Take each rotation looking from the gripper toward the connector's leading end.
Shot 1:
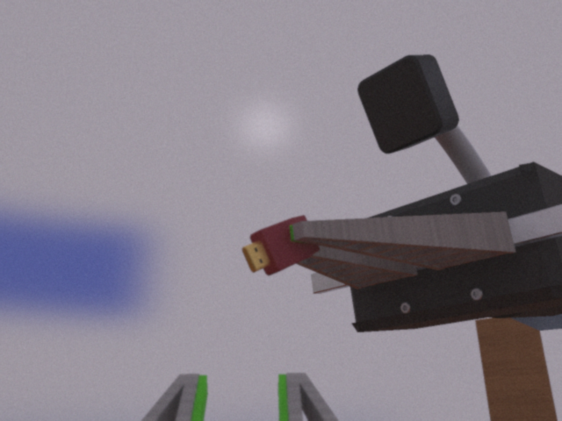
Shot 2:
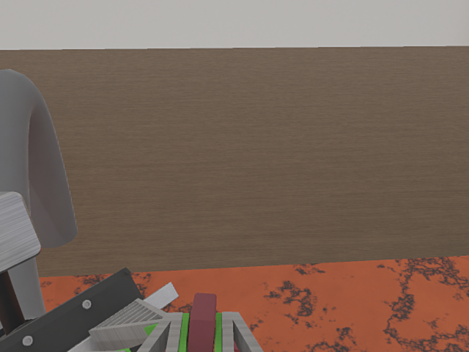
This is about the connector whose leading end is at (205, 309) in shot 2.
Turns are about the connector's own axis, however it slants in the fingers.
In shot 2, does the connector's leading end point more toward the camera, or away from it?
away
